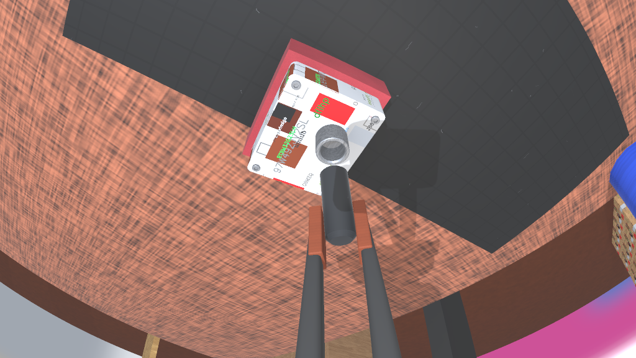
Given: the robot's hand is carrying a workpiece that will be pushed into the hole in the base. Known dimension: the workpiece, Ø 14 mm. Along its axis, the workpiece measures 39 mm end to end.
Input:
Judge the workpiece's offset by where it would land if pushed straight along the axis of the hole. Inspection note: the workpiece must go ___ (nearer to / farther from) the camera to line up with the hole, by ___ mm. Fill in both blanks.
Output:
Farther from, 4.8 mm
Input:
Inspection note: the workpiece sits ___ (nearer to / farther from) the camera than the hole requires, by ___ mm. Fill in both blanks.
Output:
Nearer to, 4.8 mm
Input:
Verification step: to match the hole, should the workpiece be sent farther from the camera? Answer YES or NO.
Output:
YES
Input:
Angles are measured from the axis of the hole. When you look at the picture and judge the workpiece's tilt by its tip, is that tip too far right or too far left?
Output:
The tip is too far left.
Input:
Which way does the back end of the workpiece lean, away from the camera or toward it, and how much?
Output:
Away from the camera, 12 degrees.
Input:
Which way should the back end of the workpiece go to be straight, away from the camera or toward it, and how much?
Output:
Toward the camera, 12 degrees.
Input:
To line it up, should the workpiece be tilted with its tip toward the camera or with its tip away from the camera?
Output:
Tilt it 12° with its tip away from the camera.
